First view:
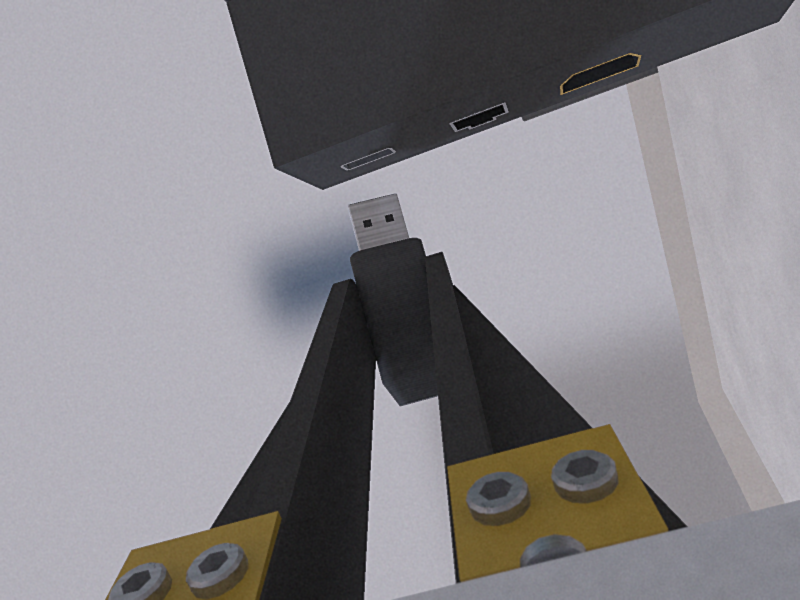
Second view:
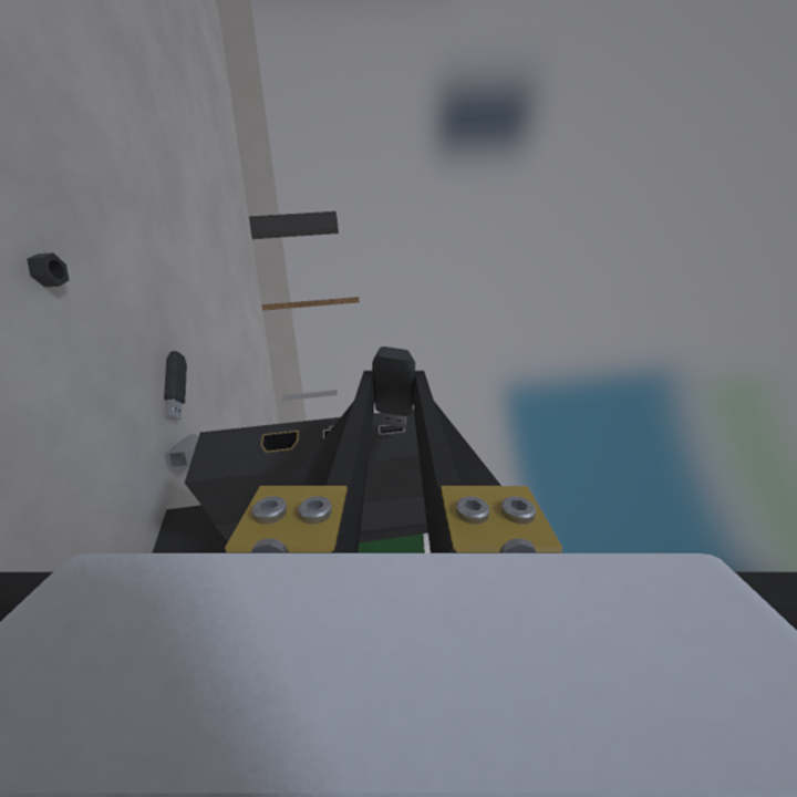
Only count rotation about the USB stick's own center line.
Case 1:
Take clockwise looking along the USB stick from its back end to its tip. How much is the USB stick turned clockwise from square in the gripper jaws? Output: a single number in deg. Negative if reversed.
11.5
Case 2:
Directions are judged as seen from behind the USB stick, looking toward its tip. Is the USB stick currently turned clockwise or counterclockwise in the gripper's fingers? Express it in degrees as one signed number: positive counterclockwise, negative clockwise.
-11.5
